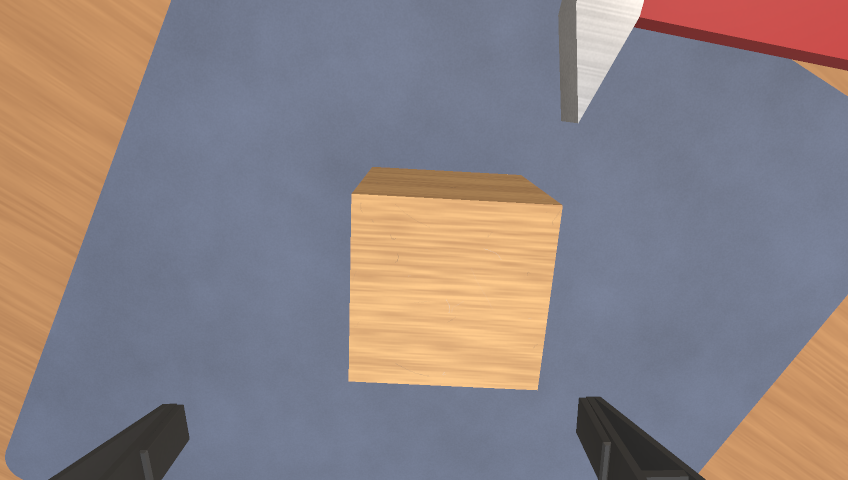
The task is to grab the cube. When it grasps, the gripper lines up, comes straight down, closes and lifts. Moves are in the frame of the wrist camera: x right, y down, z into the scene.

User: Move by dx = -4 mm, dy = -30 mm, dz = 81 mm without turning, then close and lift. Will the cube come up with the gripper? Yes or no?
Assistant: No

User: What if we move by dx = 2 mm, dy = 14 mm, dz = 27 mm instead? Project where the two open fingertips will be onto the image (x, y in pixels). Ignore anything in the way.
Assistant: (243, 436) and (553, 431)

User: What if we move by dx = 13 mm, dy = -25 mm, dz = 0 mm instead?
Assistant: (248, 307) and (637, 301)

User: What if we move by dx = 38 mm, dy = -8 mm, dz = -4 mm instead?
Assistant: (357, 389) and (761, 382)

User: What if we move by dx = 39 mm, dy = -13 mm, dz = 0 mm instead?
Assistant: (362, 362) and (751, 356)

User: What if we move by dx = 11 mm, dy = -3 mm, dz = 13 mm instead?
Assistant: (257, 389) and (605, 383)
